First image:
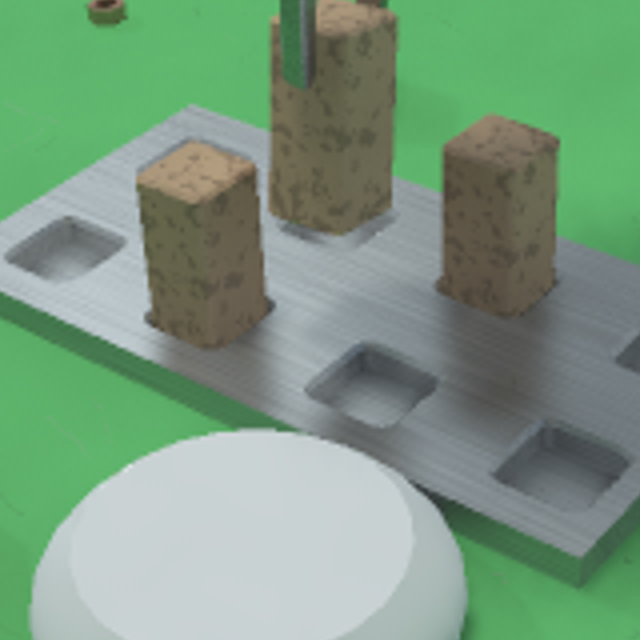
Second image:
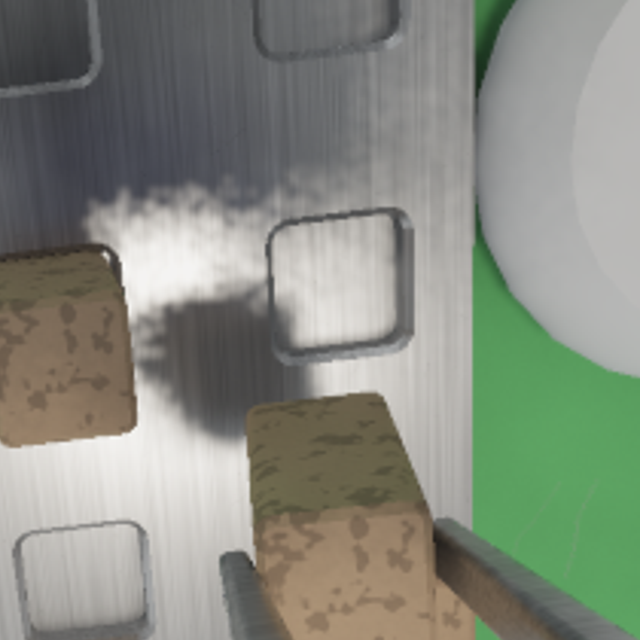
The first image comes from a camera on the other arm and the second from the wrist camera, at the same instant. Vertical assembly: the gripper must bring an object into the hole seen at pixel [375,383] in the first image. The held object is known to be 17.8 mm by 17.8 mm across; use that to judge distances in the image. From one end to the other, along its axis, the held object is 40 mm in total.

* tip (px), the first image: (330, 213)
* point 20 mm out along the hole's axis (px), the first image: (371, 296)
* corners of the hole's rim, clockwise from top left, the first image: (304, 390), (365, 342), (444, 375), (385, 426)
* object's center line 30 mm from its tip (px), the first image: (333, 63)
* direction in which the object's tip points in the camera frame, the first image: [-0.06, 0.84, 0.53]
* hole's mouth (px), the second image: (341, 288)
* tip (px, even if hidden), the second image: (319, 461)
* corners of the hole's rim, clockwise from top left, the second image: (272, 229), (405, 212), (407, 345), (279, 360)
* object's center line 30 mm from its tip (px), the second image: (338, 553)
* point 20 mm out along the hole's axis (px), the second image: (377, 311)
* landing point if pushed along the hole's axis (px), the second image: (279, 410)
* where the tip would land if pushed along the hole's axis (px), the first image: (336, 328)

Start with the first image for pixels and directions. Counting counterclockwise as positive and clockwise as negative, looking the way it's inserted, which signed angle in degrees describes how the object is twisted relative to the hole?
2.6°

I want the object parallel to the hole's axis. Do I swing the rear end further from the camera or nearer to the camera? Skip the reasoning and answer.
nearer

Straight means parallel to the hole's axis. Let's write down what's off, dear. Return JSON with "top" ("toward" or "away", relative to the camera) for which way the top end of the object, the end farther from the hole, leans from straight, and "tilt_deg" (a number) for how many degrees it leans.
{"top": "away", "tilt_deg": 8.1}

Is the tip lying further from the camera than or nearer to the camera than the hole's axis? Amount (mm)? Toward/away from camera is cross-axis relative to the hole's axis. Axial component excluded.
further, 18.4 mm

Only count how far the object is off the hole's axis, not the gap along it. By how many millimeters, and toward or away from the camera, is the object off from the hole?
18.4 mm away from the camera.
